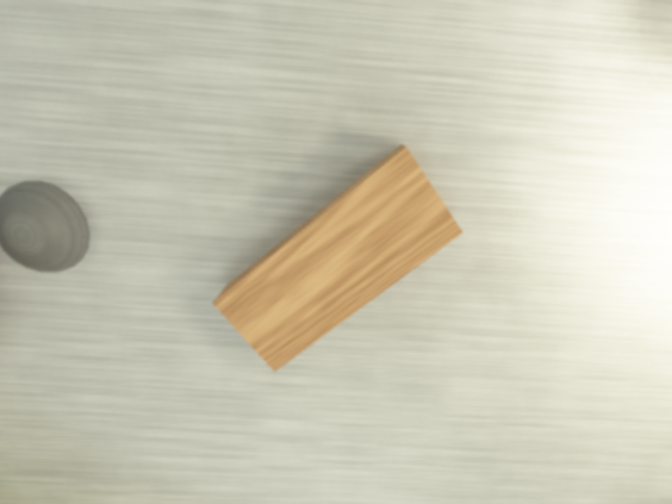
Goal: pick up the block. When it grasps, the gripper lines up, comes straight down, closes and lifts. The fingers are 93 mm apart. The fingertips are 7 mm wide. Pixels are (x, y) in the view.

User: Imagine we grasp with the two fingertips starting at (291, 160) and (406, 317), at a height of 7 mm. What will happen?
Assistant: It's held firmly, and lifts cleanly.
